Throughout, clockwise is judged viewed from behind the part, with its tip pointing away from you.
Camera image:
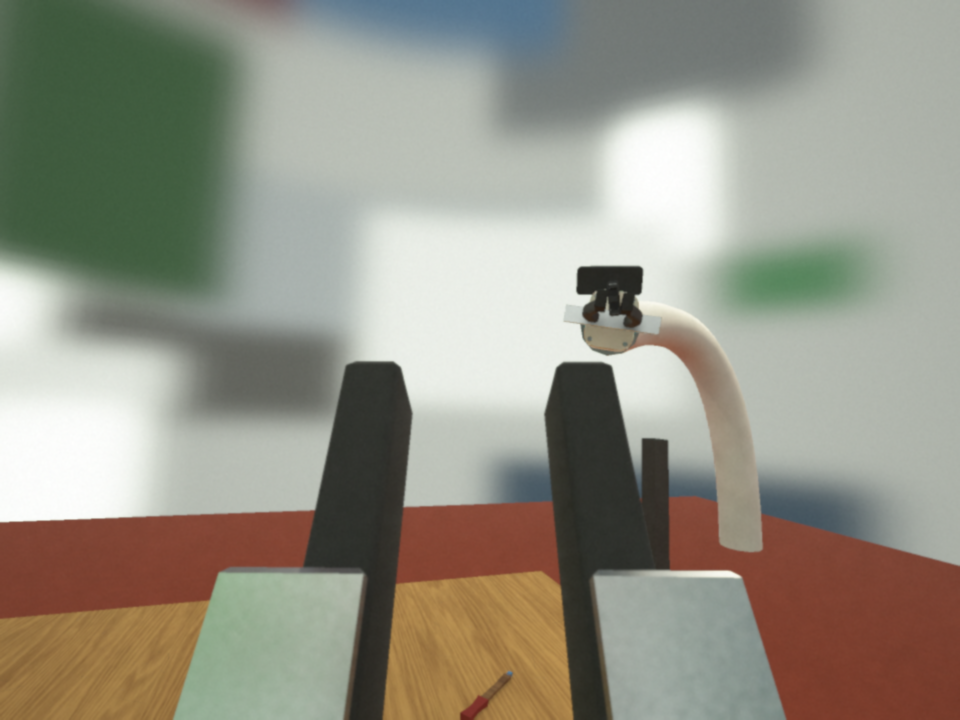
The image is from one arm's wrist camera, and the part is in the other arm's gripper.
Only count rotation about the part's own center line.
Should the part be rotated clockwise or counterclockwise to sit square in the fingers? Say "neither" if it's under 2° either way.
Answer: Counterclockwise
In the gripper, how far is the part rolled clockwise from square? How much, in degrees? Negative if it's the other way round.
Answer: +13
